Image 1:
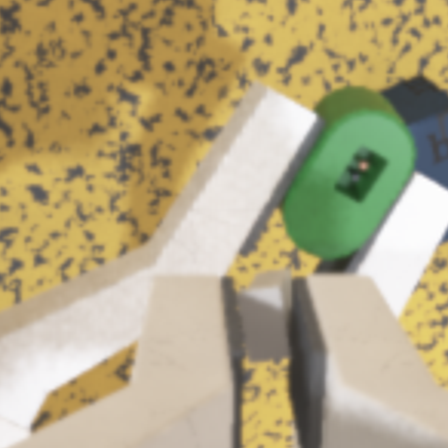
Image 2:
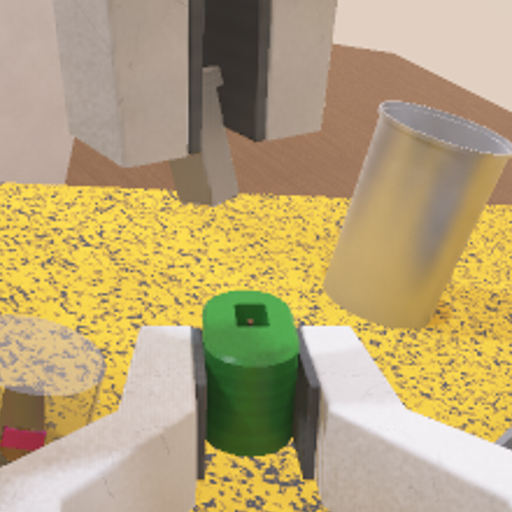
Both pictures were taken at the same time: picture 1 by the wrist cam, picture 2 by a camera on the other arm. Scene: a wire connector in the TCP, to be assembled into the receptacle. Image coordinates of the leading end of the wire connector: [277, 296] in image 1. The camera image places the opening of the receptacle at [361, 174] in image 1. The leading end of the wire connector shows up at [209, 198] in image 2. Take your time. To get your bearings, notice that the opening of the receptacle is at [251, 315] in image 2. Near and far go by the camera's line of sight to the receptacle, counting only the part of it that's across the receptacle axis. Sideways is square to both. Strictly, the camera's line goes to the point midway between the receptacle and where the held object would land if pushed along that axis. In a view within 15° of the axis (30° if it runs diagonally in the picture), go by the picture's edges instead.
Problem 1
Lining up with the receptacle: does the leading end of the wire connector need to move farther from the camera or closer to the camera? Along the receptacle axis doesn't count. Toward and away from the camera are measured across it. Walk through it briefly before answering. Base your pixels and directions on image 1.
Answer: Image 1: tip at [277, 296], receptacle at [361, 174]
Image 2: tip at [209, 198], receptacle at [251, 315]
Let g be the gap along the axis, d the offset away from image 1's camera, and s the offset to the right in image 1
s ≈ -15.9 mm
In image 1 it looks 8.5 mm out along the axis: 0.32 g + 0.94 d + 0.13 s = 8.5
In image 2 it looks 14.2 mm out along the axis: 0.88 g - 0.25 d + 0.39 s = 14.2
Solving: g = 24.1 mm, d = 3.1 mm
So: Closer
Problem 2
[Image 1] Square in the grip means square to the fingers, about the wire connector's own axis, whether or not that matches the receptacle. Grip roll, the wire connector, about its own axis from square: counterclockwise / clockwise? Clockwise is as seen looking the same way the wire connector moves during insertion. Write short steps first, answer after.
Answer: Across its tip, its midline runs from [259, 299] to [295, 294]
Square in the fingers, that would run from [259, 295] to [295, 297]
So it's rolled about 11° counterclockwise
So: Counterclockwise
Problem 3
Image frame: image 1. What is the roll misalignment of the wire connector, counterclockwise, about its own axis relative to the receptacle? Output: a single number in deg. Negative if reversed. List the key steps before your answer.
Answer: Across its tip, its midline runs from [259, 299] to [295, 294]
Matched to the receptacle, that would run from [262, 287] to [292, 306]
So it's rolled about 41° counterclockwise
So: 41
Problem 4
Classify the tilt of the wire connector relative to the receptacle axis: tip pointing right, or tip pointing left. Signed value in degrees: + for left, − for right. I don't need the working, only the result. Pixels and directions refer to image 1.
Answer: -7
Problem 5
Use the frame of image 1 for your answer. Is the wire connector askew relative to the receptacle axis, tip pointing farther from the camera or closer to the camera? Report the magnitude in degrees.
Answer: 12° farther
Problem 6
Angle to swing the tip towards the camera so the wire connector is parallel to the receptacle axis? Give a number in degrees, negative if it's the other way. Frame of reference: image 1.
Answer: 12
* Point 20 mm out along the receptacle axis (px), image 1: [384, 219]
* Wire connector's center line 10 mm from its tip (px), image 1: [268, 314]
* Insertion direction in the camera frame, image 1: [-0.01, -0.41, 0.91]
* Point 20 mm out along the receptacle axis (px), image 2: [258, 187]
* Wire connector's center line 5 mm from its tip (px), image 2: [199, 160]
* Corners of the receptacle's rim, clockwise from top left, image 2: [233, 303], [265, 303], [270, 327], [236, 327]
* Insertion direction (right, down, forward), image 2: [0.00, 0.85, 0.53]
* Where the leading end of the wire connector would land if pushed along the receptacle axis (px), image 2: [205, 364]
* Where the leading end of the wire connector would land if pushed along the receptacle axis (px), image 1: [262, 234]
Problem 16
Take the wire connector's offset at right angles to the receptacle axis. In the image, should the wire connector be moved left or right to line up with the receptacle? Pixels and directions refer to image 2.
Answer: Right
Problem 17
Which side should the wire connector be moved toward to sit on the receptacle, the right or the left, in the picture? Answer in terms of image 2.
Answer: right
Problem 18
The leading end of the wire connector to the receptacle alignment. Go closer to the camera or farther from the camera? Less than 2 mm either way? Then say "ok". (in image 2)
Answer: Farther
